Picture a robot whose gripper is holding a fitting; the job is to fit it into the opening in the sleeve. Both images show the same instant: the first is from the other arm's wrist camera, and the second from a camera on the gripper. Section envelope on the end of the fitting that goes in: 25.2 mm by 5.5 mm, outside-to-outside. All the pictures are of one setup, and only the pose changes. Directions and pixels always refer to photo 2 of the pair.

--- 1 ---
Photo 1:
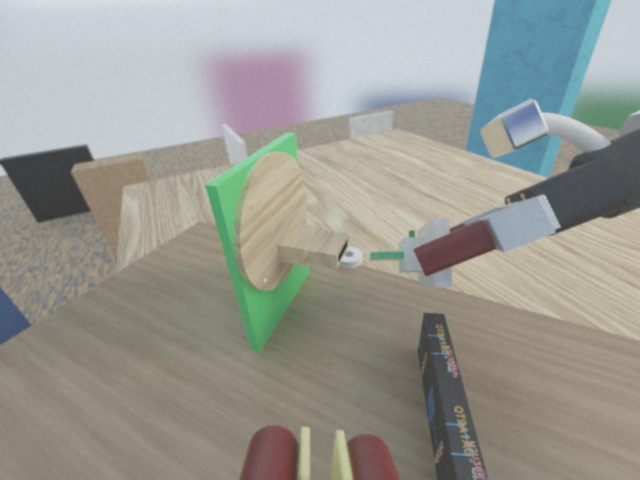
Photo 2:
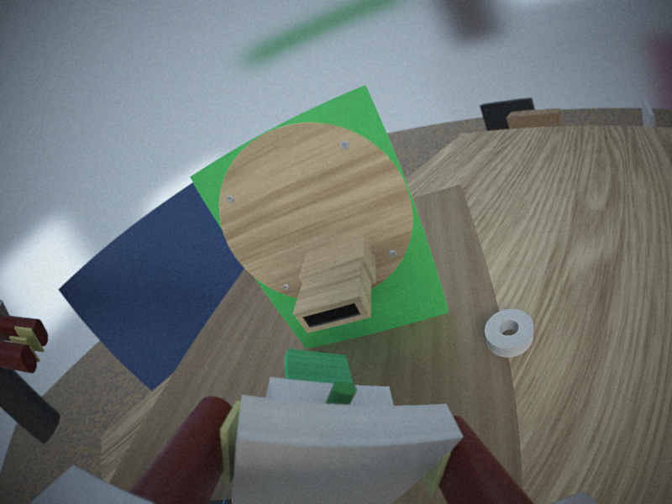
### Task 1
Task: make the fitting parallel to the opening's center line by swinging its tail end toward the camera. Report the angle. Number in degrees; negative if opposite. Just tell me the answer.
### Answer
-9

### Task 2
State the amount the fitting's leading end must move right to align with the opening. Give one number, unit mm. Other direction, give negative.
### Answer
+3.7

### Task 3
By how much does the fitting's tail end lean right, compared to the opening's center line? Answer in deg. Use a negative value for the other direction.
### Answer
+13

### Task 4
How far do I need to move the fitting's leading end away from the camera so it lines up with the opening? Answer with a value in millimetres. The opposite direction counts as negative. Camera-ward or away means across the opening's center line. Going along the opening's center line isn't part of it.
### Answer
-0.6

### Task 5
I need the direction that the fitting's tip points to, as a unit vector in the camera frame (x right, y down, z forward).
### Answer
[-0.15, -0.41, 0.90]

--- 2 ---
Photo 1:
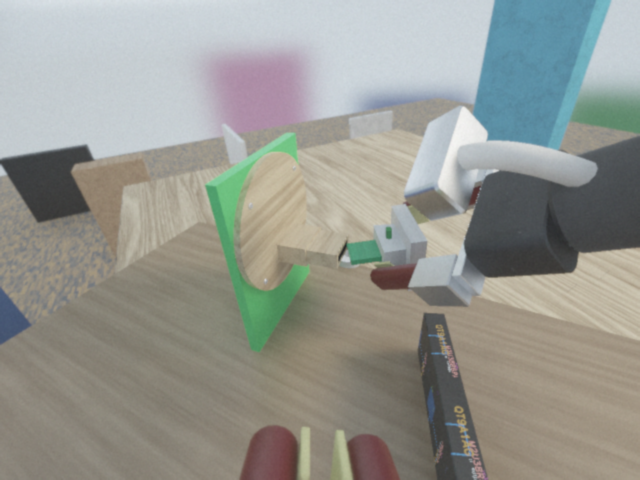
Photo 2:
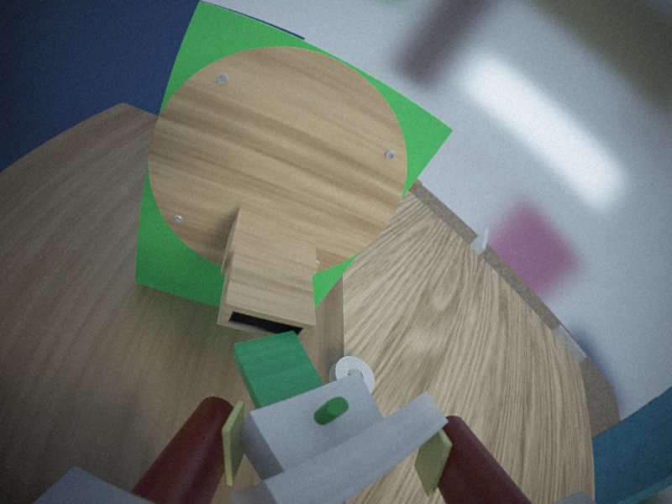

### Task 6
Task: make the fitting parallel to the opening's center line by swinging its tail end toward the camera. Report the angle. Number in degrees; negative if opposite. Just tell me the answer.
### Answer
+5

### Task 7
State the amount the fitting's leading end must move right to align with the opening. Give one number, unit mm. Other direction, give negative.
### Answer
+0.9

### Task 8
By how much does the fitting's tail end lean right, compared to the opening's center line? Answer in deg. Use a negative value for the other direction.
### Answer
+25

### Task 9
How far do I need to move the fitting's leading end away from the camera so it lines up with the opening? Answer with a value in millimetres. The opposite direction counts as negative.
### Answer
-2.2

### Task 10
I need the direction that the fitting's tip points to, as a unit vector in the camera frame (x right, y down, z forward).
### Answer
[-0.50, -0.70, 0.52]

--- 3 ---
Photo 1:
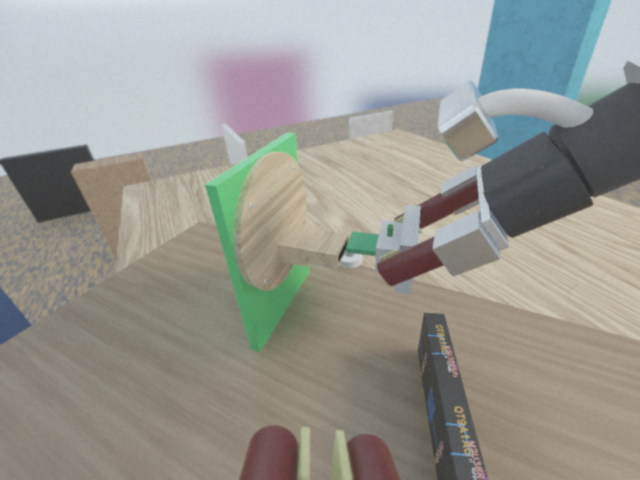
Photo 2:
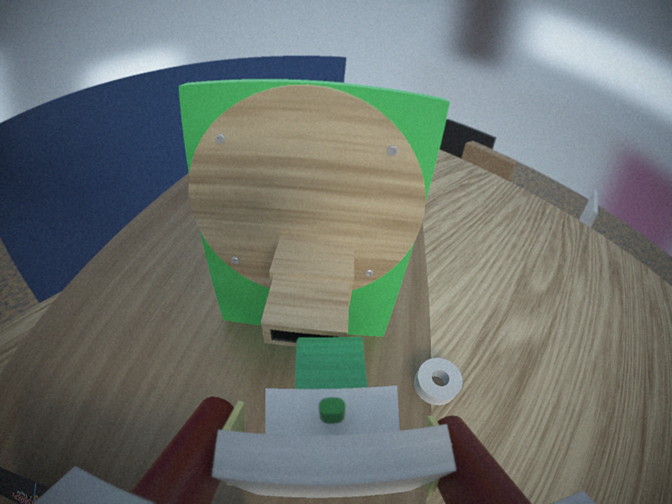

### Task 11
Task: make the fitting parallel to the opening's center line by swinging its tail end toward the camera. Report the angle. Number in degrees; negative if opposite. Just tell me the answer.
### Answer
0

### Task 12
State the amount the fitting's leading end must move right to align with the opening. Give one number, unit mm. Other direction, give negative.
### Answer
-10.4

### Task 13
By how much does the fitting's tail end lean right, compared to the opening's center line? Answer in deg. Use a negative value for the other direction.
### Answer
+5

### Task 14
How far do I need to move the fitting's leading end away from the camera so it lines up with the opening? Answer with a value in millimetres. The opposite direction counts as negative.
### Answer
+3.9

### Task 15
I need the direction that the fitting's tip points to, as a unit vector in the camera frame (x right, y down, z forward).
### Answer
[-0.03, -0.64, 0.77]

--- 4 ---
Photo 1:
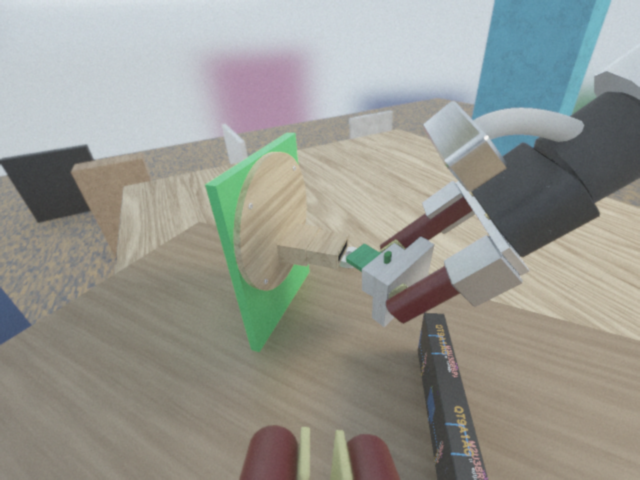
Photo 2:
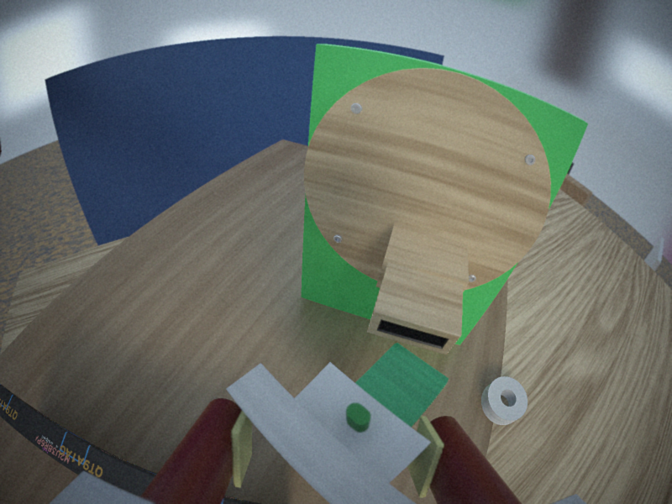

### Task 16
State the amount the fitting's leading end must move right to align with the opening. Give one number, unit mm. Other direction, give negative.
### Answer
-5.2

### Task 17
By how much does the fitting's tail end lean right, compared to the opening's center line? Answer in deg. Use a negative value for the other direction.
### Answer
-27

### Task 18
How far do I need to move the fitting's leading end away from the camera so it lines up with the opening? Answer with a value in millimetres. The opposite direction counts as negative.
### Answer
-4.8

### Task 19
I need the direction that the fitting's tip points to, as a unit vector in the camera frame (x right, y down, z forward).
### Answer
[0.71, -0.49, 0.51]

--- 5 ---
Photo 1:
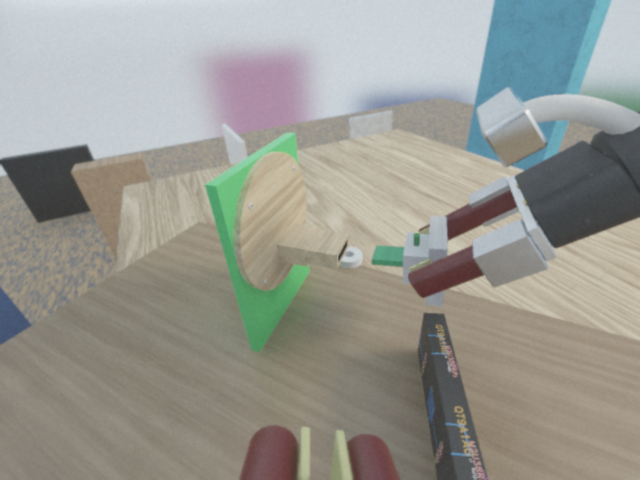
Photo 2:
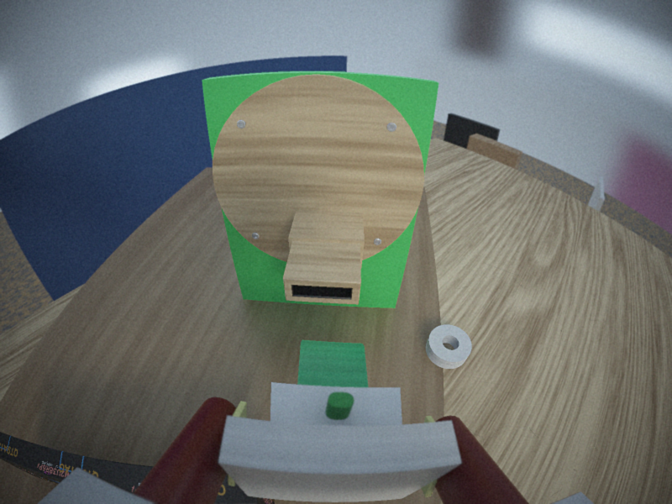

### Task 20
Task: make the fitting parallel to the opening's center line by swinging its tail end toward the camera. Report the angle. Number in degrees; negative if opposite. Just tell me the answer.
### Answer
-4

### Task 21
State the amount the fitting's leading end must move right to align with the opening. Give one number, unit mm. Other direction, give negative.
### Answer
-6.3

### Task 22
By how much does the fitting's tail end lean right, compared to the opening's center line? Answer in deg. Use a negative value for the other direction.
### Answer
+3

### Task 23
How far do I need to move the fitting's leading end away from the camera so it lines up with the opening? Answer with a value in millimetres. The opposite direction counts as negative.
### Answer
-2.8

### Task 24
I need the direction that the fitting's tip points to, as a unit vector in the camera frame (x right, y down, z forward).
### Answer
[-0.02, -0.57, 0.82]
